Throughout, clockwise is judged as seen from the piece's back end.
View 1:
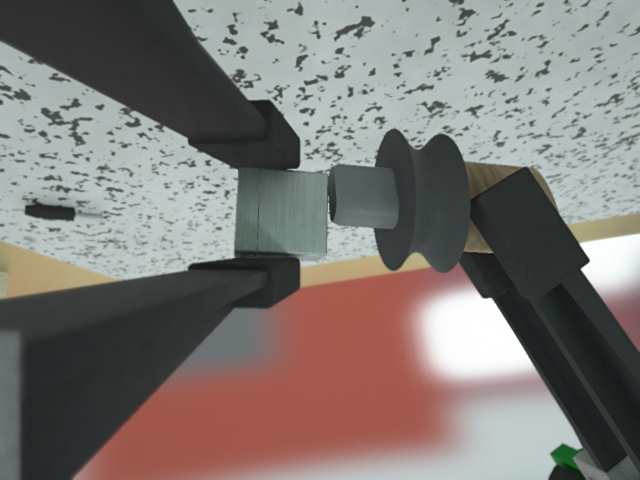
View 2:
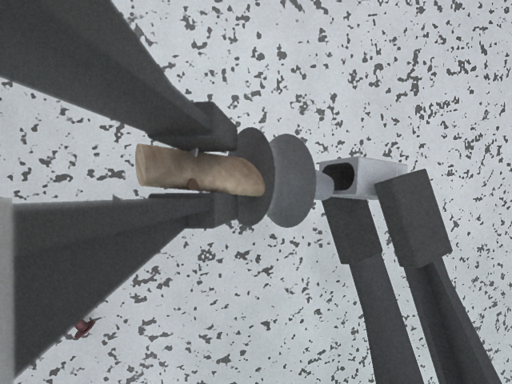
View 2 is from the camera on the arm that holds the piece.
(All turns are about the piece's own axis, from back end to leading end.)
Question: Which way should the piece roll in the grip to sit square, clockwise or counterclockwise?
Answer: counterclockwise
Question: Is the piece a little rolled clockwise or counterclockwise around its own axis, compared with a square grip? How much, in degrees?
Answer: clockwise, 20°
